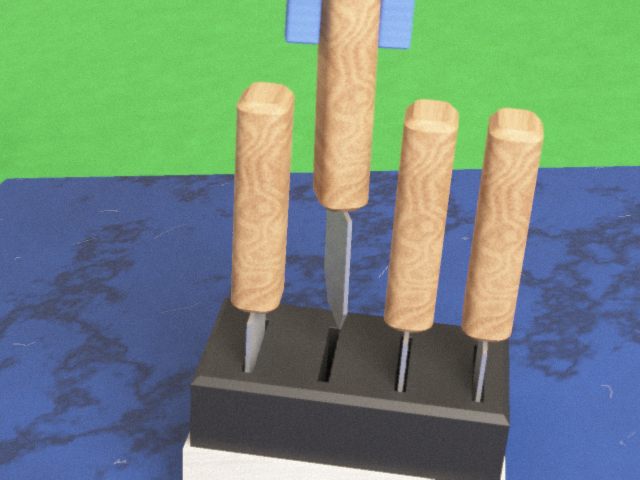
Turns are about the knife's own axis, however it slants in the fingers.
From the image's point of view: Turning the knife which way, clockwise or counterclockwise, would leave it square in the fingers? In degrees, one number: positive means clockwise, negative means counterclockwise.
9

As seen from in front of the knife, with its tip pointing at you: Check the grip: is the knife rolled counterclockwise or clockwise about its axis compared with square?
clockwise

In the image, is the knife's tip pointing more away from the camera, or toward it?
away

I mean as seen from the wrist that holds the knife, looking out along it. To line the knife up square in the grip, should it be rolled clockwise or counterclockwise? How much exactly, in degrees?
9 degrees clockwise

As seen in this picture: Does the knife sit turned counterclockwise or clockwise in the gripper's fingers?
counterclockwise
